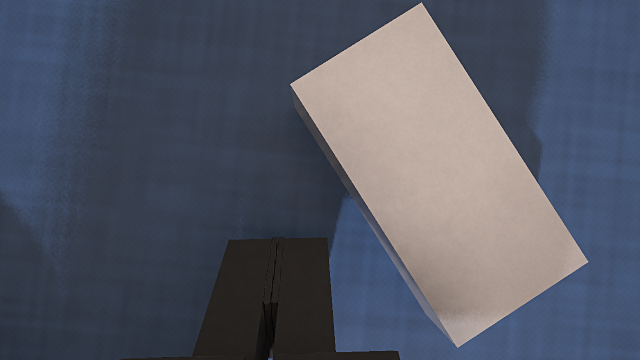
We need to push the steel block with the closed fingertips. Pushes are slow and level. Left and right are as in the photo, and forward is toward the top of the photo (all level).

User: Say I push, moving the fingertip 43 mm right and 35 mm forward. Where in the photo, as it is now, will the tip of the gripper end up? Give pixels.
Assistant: [424, 145]

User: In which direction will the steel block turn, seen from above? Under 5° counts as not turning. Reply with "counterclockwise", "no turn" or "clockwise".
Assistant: clockwise

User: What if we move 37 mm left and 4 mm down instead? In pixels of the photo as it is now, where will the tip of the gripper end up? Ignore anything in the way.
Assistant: [159, 260]

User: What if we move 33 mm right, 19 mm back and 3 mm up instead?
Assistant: [394, 330]

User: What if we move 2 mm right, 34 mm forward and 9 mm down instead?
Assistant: [288, 149]
